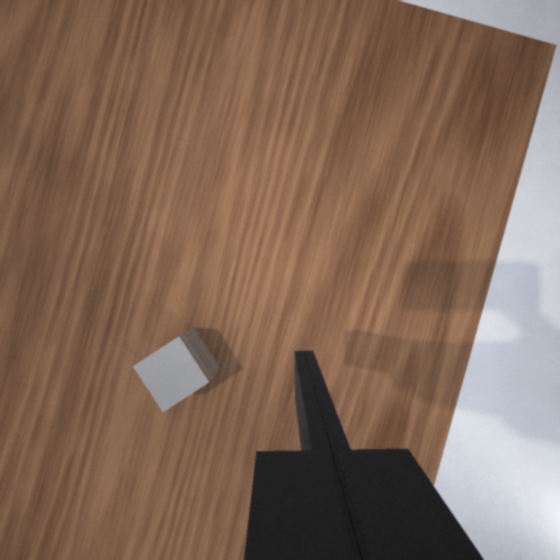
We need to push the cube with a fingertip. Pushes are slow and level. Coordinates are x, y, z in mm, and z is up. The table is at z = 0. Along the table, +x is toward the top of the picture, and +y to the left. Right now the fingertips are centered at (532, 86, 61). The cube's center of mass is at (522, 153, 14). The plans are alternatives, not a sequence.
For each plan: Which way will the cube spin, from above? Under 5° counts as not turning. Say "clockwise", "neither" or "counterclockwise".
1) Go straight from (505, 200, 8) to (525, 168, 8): clockwise
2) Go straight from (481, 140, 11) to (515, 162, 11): clockwise
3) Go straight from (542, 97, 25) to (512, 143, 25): clockwise
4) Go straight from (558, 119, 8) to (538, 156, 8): counterclockwise
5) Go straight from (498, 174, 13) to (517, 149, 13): counterclockwise
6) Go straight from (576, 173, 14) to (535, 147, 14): clockwise
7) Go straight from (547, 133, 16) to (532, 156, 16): counterclockwise
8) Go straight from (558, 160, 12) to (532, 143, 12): clockwise
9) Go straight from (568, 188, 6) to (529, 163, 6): counterclockwise
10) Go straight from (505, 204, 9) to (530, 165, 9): clockwise
